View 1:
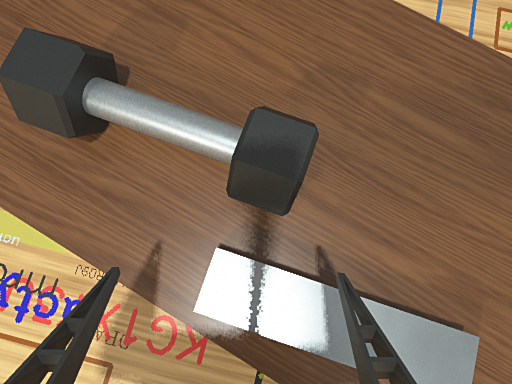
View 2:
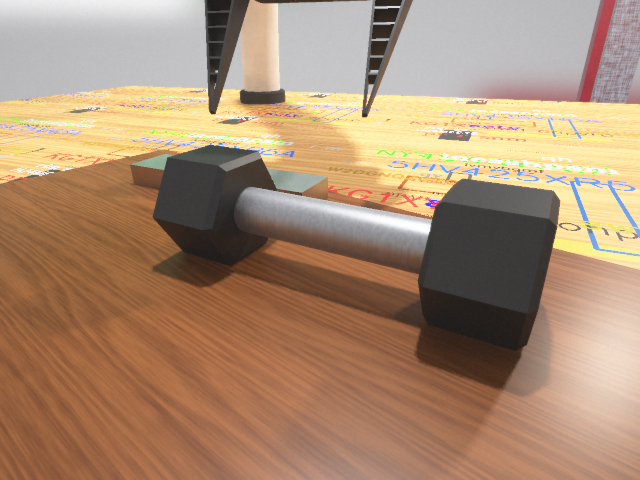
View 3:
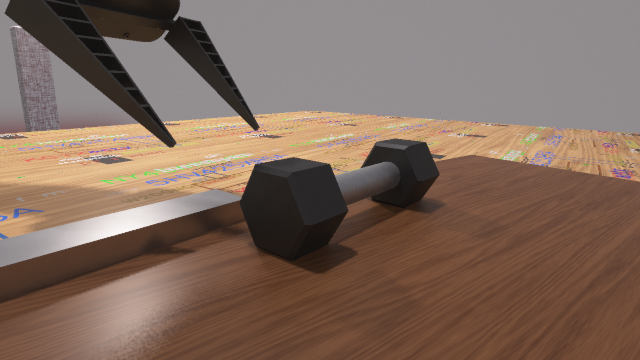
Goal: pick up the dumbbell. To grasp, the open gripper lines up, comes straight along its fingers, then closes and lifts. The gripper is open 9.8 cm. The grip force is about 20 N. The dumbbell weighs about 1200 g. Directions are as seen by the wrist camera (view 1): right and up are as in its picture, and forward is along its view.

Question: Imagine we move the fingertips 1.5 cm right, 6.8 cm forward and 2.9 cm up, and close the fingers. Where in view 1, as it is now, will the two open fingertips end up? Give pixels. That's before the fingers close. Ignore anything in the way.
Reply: (187, 200) and (333, 204)

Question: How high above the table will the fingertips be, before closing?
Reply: 0.5 cm

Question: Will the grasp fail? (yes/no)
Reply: yes

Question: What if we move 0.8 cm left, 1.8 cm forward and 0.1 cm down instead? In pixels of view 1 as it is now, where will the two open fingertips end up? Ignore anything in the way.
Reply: (119, 263) and (310, 267)

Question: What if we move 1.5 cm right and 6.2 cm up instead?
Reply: (154, 133) and (370, 139)

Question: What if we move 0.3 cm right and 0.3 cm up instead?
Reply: (127, 264) and (344, 269)

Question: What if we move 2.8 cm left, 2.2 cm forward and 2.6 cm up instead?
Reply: (85, 209) and (273, 214)
